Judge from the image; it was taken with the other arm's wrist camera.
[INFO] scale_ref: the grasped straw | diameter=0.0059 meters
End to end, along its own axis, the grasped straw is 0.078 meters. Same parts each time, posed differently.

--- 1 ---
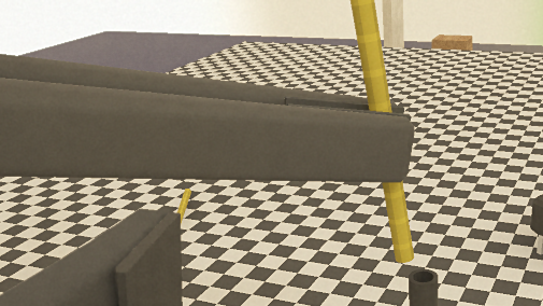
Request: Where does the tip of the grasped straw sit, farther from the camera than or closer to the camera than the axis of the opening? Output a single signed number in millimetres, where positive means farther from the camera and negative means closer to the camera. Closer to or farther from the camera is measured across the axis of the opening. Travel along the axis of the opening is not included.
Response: 2

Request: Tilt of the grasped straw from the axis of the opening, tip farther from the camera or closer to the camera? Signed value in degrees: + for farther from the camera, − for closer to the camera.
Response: 1

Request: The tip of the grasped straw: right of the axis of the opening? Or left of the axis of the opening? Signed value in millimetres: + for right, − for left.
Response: -6

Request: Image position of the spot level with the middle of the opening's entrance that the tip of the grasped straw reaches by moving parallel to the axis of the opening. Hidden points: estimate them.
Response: (405, 273)

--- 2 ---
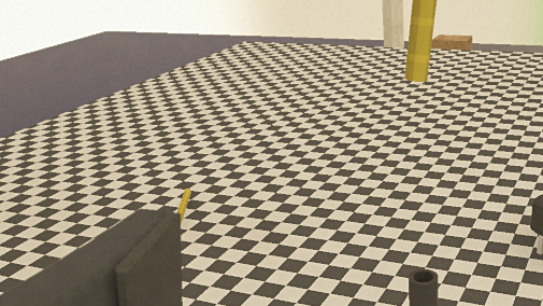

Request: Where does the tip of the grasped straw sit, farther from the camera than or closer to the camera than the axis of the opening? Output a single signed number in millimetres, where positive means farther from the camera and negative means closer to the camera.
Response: 0

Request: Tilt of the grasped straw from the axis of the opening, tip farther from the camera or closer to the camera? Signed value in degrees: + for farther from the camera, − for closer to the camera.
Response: -1

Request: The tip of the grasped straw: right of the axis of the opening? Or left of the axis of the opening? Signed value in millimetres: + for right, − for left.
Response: -1

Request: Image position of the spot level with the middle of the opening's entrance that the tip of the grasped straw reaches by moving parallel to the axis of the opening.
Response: (418, 277)
